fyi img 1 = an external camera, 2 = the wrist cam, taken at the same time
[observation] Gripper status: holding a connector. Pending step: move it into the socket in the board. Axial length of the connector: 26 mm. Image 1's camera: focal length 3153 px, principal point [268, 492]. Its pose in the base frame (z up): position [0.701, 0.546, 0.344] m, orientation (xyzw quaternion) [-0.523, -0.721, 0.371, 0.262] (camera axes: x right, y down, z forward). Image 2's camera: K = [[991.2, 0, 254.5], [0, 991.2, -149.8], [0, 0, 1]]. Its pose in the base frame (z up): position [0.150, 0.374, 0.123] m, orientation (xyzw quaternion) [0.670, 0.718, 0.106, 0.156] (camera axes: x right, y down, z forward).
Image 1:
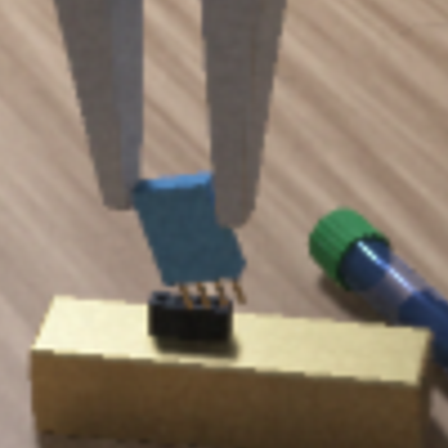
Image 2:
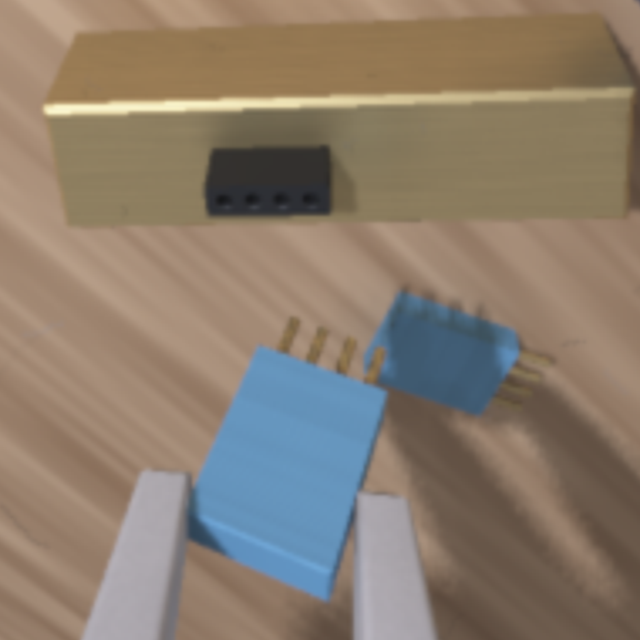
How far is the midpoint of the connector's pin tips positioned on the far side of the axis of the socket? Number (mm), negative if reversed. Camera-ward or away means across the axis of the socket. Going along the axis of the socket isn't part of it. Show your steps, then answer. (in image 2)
Image 2: tip at [337, 335], socket at [267, 201]
Image 1: tip at [216, 305], socket at [189, 301]
Let g be the gap along the axis, d the offset away from image 2's camera, and s the offset to the right in image 2
s ≈ 9.1 mm
In image 2 it looks 13.9 mm out along the axis: 0.66 g + 0.75 d - 0.04 s = 13.9
In image 1 it looks -0.9 mm out along the axis: 0.84 g - 0.51 d - 0.17 s = -0.9
Solving: g = 8.0 mm, d = 12.0 mm
Final answer: 12.0

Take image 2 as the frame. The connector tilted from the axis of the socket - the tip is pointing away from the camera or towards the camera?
towards

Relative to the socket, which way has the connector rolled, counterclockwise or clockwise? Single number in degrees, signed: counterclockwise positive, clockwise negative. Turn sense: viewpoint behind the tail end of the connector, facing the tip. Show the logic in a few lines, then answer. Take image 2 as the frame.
Across its tip, its midline runs from [290, 319] to [385, 352]
Matched to the socket, that would run from [290, 324] to [385, 347]
So it's rolled about 8° clockwise
Final answer: -8

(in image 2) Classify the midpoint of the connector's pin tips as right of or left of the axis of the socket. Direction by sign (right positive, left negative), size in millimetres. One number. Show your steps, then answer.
Tip at [337, 335], socket at [267, 201]
Gap along the axis ≈ 8.0 mm
Pushed straight in, it lands at [337, 283]
Its miss has a component of 74.5 px right
Scale that way ≈ 8.14 px/mm
Offset = 74.5 / 8.14 = 9.2 mm
Final answer: 9.2

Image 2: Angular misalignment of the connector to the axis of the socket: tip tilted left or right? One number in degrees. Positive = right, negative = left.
17

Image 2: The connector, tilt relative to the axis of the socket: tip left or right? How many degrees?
right, 17°
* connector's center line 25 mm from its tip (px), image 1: [173, 189]
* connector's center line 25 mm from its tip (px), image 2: [260, 541]
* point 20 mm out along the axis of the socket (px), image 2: [253, 335]
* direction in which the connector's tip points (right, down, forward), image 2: [0.37, -0.37, 0.85]
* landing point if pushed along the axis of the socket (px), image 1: [217, 342]
